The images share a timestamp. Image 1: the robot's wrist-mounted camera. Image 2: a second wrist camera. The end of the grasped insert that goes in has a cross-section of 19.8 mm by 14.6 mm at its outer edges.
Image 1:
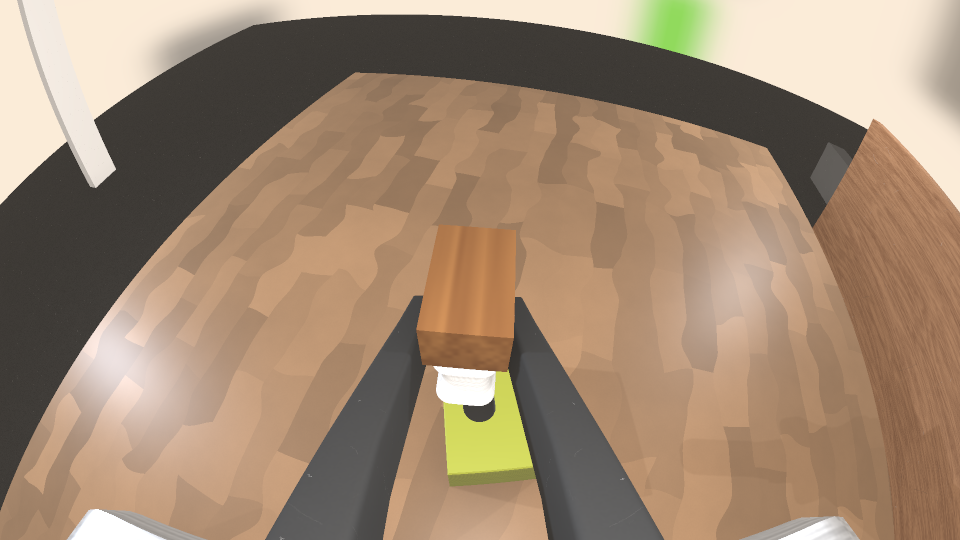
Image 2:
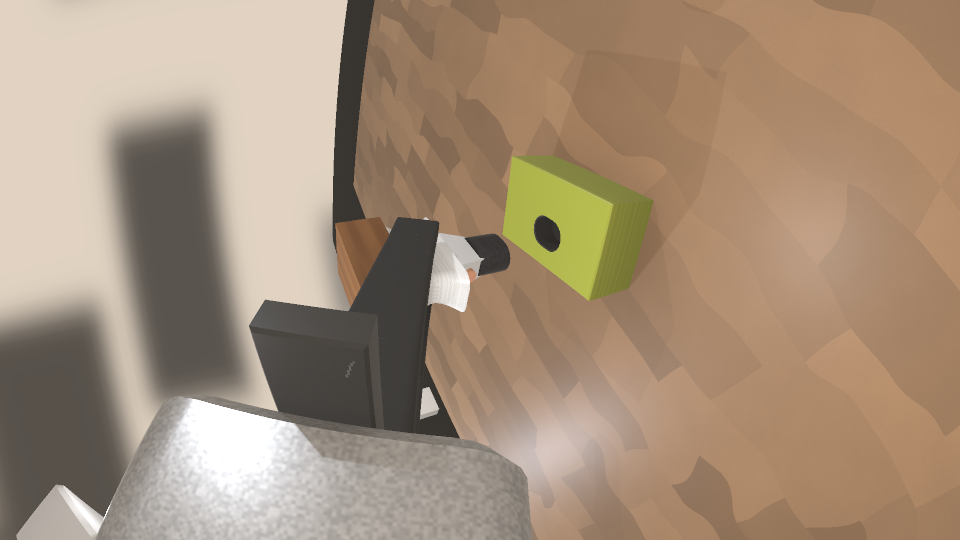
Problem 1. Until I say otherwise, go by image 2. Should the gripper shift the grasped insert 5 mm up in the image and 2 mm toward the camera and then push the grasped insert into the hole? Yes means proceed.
No. Roll the grasped insert 10° counterclockwise, as seen from its back end. Then make that move, and slide it straight in.
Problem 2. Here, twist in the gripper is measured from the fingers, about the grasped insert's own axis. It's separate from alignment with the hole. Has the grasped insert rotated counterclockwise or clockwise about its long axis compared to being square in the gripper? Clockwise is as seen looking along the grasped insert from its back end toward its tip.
clockwise
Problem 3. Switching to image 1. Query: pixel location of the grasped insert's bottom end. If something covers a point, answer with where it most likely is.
(469,380)
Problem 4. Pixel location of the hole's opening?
(478,402)
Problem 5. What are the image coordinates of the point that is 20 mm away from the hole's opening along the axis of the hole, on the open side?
(480,385)
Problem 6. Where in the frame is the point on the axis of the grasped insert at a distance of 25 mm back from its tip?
(469,351)
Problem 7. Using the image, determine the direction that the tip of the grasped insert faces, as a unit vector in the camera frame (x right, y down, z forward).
[-0.03, 0.67, 0.74]
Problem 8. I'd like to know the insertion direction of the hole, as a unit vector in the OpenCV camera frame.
[-0.03, 0.67, 0.74]
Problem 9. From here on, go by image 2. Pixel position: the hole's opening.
(546,233)
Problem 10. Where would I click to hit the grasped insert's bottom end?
(499,251)
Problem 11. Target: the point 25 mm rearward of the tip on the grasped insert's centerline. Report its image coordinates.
(450,260)
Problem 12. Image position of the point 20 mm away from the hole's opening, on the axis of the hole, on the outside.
(513,238)
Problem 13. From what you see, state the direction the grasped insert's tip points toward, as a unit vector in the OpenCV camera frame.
[0.87, -0.17, 0.47]
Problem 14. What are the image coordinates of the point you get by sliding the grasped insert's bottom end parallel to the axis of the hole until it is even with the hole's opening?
(545,243)
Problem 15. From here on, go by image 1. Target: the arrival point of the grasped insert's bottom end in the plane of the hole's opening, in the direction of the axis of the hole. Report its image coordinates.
(468,404)
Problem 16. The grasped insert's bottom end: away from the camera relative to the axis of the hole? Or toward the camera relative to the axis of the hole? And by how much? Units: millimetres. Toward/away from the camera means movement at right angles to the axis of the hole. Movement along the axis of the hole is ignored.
1 mm toward
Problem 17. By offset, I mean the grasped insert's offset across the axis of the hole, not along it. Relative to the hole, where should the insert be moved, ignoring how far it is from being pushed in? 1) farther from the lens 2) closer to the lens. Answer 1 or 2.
1
